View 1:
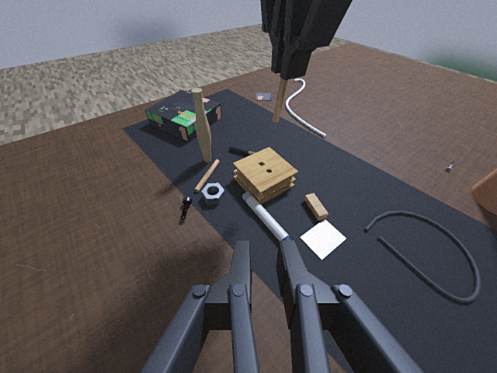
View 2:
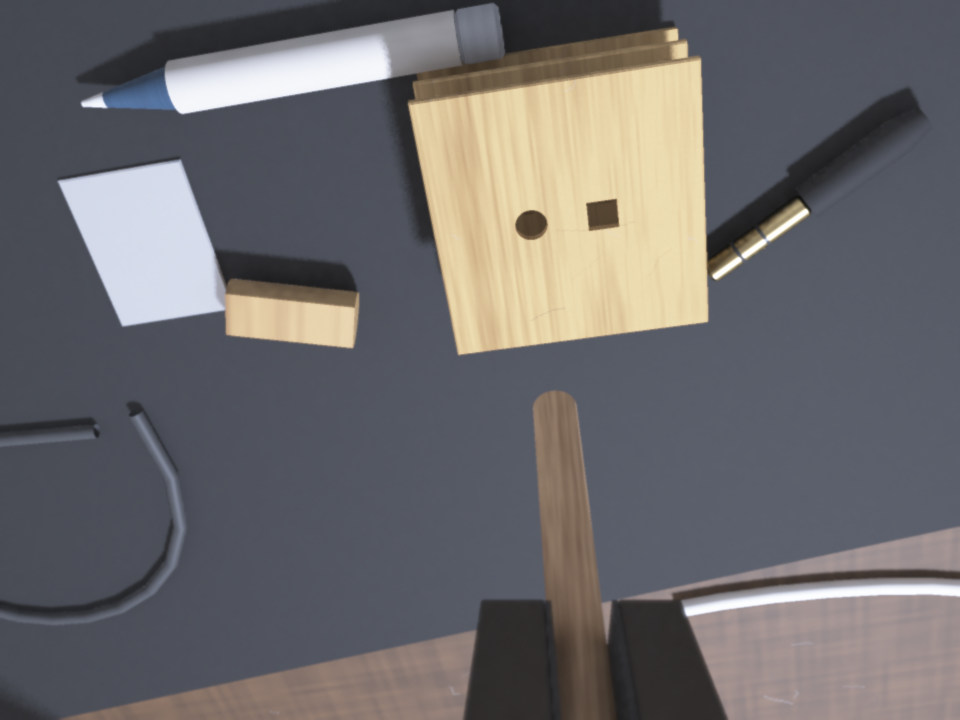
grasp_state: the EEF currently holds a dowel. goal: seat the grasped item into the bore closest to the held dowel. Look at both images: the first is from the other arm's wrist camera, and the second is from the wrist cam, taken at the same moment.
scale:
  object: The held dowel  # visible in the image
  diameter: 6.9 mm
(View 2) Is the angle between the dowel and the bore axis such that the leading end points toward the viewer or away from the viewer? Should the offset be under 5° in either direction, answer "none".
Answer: none
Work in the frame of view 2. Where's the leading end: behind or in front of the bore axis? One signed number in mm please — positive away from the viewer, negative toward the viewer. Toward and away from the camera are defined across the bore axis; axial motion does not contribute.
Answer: -1.3
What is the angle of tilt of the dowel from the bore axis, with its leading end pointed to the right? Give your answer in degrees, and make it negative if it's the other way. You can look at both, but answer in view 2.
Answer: +0.6
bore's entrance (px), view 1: (269, 170)
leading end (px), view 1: (275, 120)
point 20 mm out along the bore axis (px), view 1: (270, 159)
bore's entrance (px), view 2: (531, 225)
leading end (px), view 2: (554, 407)
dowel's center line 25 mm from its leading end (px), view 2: (565, 522)
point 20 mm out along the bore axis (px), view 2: (535, 263)
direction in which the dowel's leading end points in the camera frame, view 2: [0.00, -0.58, 0.82]
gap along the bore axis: 74.4 mm
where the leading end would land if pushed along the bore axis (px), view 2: (533, 219)
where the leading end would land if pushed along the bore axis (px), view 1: (268, 171)
